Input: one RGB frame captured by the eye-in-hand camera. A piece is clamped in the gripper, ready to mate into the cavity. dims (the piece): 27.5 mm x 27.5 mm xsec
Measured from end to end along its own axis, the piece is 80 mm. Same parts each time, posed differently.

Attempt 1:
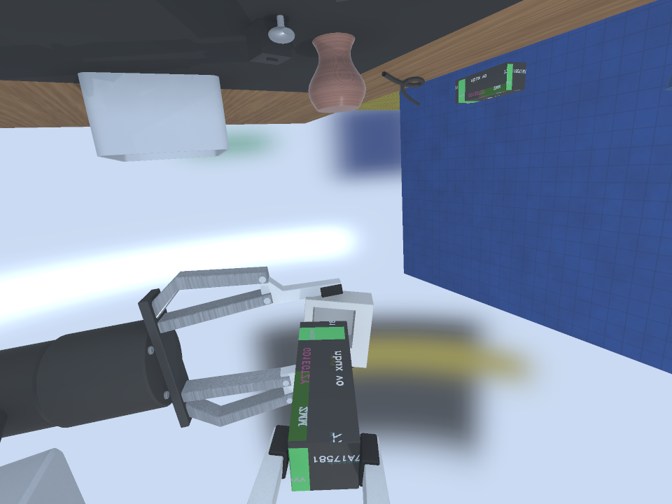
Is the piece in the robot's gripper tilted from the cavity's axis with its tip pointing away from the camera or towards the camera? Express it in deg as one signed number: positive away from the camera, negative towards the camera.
-7.6
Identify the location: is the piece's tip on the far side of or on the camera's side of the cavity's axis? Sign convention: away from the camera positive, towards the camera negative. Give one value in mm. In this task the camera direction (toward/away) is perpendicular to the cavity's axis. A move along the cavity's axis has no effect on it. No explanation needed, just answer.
-3
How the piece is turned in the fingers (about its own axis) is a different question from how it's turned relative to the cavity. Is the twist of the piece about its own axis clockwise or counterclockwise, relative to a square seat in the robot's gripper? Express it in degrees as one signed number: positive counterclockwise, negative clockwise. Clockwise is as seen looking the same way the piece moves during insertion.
4.4
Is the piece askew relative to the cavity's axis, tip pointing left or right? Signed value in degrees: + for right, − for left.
-4.1
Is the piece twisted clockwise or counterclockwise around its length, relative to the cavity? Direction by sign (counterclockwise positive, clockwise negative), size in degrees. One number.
4.8
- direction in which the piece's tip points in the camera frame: [-0.04, -0.39, 0.92]

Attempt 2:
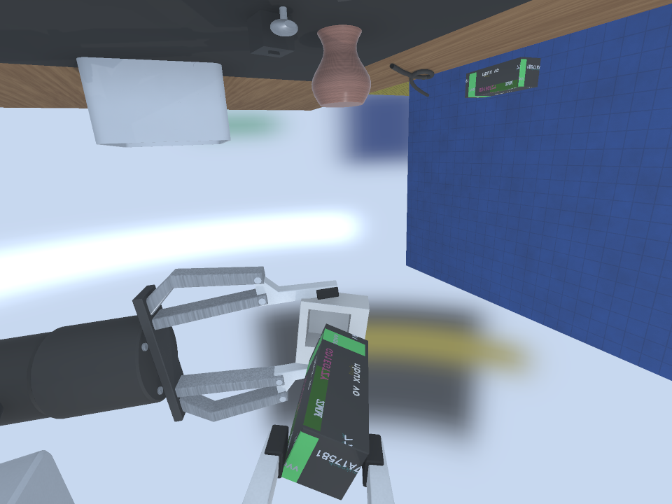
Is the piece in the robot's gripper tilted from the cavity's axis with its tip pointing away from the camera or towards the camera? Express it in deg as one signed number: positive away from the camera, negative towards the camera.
0.0
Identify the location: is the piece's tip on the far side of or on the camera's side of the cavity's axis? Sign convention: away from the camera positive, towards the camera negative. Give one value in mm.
1
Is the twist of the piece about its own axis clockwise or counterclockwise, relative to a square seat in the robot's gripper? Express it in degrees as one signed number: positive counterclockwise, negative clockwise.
-18.1
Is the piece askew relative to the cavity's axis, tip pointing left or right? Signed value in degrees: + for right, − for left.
2.3
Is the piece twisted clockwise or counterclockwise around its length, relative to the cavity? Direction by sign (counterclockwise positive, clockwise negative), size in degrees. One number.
-16.2
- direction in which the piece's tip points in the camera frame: [0.08, -0.30, 0.95]

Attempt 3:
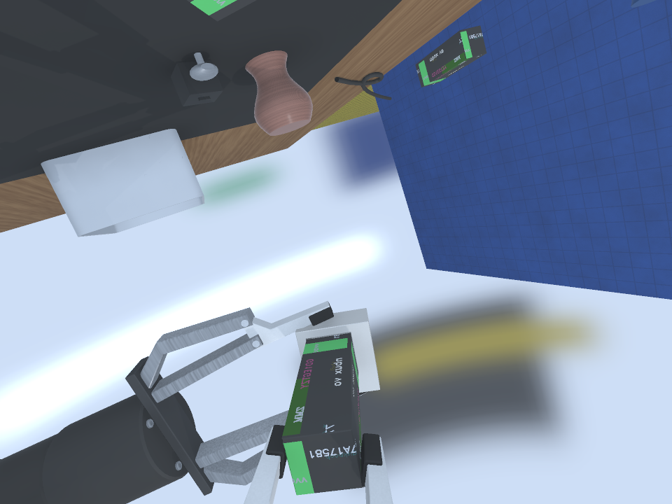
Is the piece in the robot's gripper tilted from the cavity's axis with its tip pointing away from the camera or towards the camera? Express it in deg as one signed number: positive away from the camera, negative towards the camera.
0.0
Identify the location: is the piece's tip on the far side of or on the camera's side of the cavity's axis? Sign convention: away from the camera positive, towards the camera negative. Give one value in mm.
0
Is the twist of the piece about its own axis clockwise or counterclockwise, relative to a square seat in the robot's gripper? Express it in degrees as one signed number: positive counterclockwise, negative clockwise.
15.0
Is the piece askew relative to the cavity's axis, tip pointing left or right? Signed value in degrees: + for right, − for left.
0.0
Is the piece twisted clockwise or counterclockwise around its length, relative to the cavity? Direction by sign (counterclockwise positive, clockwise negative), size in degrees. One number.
0.0
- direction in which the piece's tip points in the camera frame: [0.04, -0.23, 0.97]

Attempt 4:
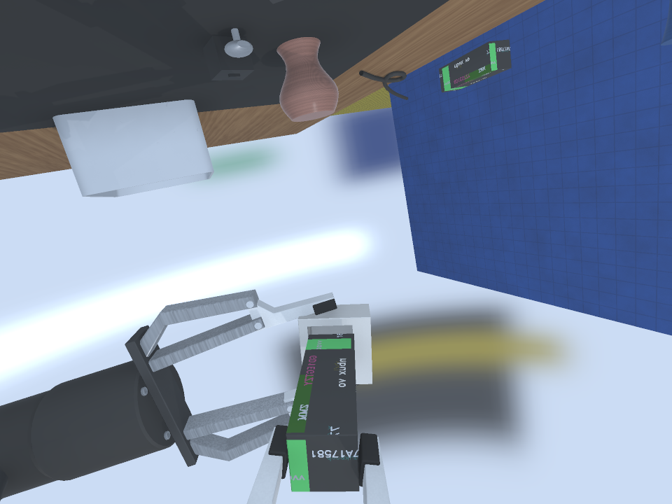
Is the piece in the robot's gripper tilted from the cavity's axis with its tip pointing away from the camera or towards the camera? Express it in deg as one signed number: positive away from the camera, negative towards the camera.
0.0
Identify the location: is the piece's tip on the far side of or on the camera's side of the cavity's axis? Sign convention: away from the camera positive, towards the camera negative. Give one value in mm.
2
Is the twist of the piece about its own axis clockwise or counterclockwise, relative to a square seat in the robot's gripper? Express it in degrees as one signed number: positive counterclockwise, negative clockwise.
7.1
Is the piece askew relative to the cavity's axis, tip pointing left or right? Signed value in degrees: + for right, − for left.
0.0
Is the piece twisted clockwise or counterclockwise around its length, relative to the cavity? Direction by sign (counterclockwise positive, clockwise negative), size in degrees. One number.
-0.4
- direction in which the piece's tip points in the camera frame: [0.04, -0.25, 0.97]

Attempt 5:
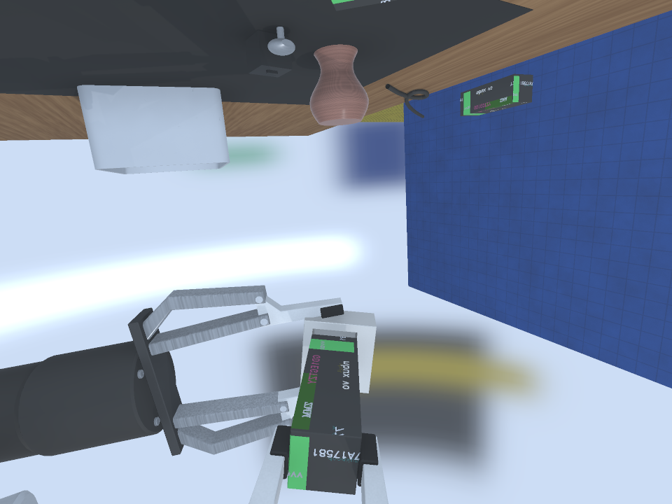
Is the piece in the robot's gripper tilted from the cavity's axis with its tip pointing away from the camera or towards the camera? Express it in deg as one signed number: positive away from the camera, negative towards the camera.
0.0
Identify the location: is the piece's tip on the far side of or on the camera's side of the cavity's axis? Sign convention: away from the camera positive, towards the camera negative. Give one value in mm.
0
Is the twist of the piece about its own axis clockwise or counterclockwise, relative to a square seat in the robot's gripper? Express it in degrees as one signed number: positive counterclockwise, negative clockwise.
0.0
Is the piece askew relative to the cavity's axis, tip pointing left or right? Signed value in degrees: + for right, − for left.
0.0
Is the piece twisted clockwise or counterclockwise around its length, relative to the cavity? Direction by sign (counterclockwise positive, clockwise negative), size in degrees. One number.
0.0
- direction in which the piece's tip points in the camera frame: [0.04, -0.23, 0.97]

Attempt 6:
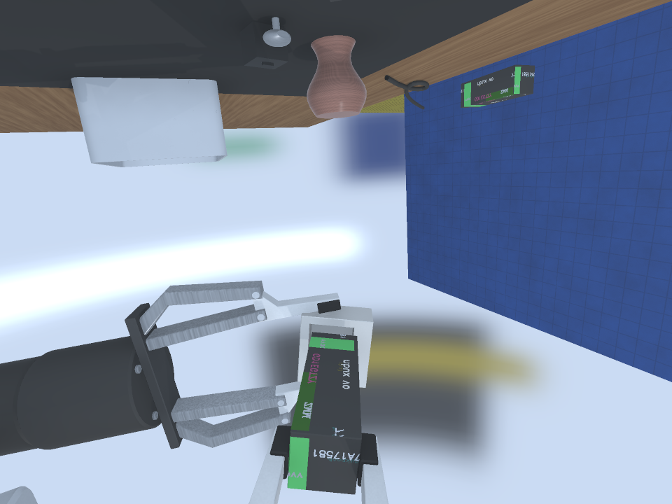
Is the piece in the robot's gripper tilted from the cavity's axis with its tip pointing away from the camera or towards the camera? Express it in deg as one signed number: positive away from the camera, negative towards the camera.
0.0
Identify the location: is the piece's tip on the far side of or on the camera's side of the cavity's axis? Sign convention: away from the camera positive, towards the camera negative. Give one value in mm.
1
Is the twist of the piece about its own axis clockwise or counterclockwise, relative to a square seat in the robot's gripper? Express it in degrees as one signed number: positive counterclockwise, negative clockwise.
0.0
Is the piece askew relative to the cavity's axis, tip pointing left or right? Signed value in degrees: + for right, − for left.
0.0
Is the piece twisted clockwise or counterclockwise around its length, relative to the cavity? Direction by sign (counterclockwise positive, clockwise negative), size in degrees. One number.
0.0
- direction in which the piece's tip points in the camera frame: [0.04, -0.25, 0.97]

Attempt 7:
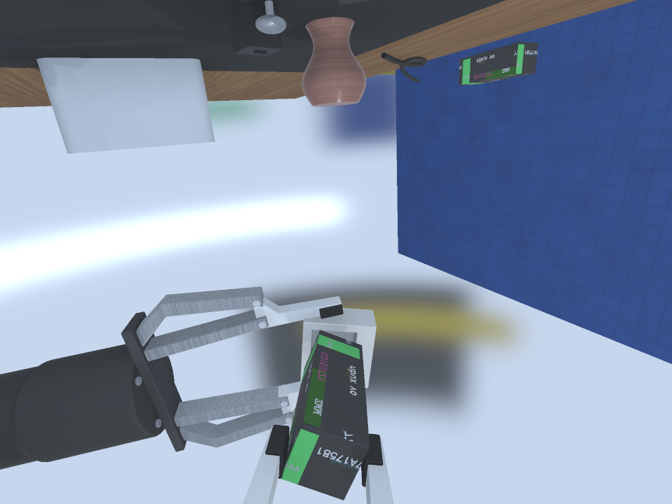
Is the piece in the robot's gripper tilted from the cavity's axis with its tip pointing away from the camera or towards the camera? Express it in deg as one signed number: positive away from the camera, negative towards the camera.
6.9
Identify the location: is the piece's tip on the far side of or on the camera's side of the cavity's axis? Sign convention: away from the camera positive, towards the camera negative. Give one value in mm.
0
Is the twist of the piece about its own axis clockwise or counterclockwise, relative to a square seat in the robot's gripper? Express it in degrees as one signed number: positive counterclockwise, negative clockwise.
-16.4
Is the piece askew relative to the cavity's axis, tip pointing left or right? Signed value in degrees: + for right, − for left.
2.3
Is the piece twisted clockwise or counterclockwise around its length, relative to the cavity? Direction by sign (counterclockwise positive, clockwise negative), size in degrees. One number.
-16.4
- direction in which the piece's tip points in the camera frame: [0.04, -0.23, 0.97]

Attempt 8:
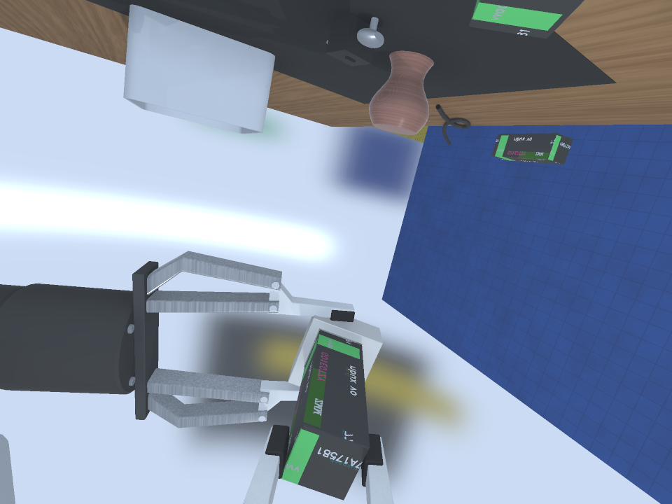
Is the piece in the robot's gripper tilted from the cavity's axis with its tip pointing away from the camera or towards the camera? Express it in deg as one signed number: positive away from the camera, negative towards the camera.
0.2
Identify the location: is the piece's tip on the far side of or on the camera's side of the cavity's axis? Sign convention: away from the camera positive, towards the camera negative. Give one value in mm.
0
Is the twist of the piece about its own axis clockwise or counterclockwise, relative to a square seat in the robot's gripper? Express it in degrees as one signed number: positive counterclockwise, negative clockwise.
-16.6
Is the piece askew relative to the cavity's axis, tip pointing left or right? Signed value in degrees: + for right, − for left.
0.6
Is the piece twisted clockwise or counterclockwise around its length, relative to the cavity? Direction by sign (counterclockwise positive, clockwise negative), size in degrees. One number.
0.0
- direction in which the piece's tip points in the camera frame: [0.04, -0.23, 0.97]
